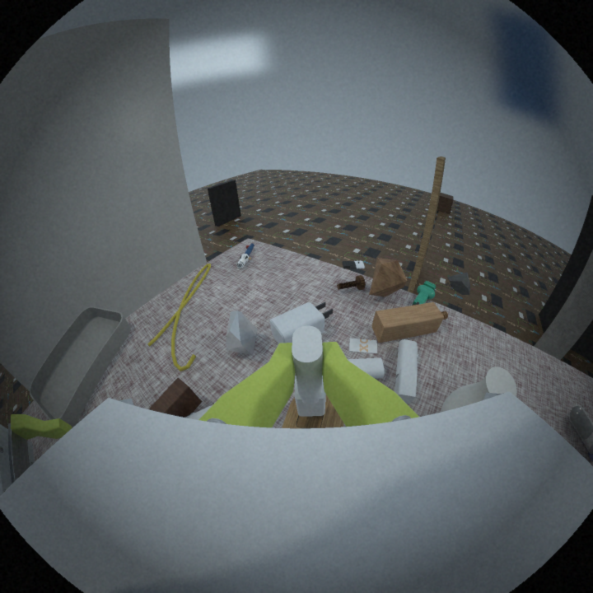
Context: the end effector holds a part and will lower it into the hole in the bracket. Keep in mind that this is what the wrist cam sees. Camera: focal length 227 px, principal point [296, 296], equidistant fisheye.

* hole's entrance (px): [310, 418]
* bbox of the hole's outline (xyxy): [295, 405, 324, 431]
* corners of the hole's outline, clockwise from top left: [301, 405], [324, 410], [319, 431], [295, 426]
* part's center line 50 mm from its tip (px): [308, 360]
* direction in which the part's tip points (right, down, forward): [0.08, 0.78, 0.62]
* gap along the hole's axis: 22.4 mm
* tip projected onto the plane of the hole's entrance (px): [311, 416]
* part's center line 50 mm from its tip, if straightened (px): [312, 363]

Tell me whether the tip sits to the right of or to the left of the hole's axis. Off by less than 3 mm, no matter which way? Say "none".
none

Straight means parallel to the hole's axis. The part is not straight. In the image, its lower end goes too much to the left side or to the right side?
right

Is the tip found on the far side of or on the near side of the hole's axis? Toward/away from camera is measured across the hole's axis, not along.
far side

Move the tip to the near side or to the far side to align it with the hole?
near side

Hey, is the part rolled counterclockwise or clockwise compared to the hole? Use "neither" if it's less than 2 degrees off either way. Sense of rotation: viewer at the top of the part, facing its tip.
counterclockwise

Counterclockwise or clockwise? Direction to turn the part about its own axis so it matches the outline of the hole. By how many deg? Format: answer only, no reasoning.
clockwise, 15 degrees
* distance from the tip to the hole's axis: 2.1 mm
